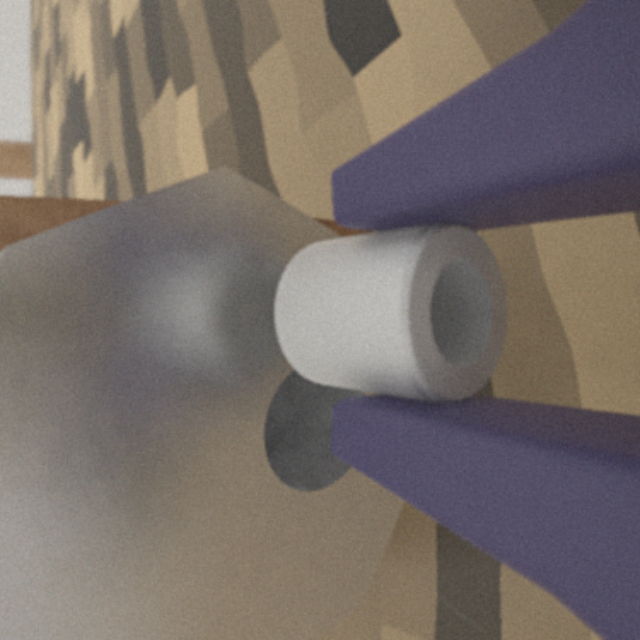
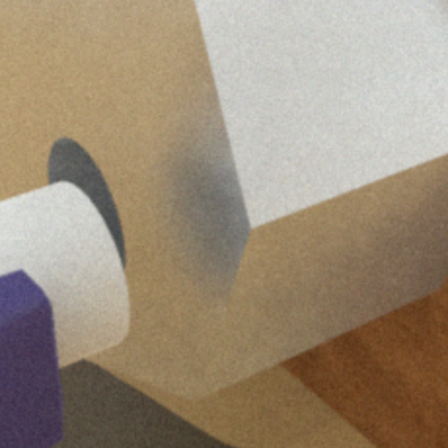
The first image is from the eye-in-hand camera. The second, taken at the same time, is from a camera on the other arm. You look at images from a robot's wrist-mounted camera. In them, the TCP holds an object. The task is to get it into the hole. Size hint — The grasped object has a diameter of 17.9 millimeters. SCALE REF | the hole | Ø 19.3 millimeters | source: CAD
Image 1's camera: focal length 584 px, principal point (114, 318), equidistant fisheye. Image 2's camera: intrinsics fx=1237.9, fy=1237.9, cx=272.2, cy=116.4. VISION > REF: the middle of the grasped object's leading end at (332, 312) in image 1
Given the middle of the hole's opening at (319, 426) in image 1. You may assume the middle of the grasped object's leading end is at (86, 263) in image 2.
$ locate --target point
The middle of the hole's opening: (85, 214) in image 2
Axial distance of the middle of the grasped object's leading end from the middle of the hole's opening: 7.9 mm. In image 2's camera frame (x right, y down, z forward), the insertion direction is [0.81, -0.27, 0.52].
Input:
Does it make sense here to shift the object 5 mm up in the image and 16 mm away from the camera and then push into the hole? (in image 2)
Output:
Yes. It's already straight, so go ahead.
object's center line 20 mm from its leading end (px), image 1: (457, 312)
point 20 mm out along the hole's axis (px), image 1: (423, 452)
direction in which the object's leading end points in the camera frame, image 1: [-0.32, -0.01, 0.95]
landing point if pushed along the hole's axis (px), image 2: (152, 239)
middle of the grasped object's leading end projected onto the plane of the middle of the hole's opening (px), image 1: (295, 312)
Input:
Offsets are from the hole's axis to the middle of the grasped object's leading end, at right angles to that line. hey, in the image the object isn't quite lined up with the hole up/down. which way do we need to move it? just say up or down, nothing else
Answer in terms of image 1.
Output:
down
